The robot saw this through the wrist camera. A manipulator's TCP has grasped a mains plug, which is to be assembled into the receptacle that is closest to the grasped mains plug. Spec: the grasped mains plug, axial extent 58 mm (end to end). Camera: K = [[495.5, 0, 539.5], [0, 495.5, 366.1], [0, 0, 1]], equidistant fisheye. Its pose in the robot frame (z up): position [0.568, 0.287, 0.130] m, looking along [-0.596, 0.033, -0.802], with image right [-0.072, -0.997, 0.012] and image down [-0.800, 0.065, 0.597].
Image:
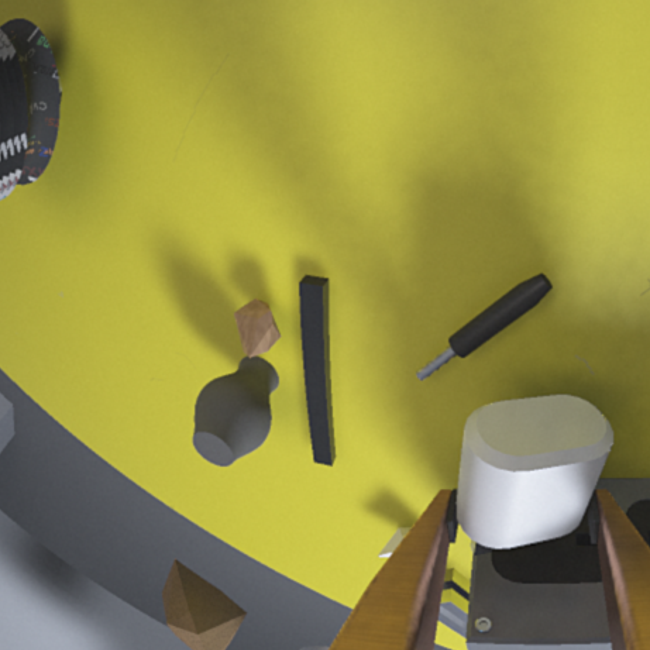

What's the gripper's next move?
Swing the mains plug's back end 8° left, pivoting on its tip. Turn it 20° clockwise, as seen from its back end. Shift the mains plug 15.4 mm right and 6.1 mm away from the camera. Then push it straight in.
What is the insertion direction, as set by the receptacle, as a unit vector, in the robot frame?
[-0.99, 0.11, 0.00]
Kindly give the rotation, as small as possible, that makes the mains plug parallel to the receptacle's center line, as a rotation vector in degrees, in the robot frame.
[0, 0, 8]
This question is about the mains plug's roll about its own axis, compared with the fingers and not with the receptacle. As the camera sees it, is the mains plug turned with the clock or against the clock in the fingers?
against
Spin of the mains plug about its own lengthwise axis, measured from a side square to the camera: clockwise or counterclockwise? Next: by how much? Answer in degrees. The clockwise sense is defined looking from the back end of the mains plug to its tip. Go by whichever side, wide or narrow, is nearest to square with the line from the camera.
Counterclockwise, 31°
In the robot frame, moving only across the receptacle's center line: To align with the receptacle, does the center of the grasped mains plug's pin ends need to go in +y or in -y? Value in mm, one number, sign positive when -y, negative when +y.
15.6
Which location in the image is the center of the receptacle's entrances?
[556, 539]
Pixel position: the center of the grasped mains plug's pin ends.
[511, 543]
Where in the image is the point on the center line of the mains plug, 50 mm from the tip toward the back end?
[538, 443]
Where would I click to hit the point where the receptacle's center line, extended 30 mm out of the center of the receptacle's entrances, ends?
[562, 486]
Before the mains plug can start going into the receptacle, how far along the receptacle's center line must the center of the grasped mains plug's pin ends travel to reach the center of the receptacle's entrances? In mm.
4.6 mm
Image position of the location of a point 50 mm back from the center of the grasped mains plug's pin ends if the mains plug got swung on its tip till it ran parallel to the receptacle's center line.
[510, 441]
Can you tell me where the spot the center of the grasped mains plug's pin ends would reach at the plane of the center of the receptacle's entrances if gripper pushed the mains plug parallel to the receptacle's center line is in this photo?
[511, 550]
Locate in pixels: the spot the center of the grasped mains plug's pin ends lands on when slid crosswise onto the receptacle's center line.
[557, 531]
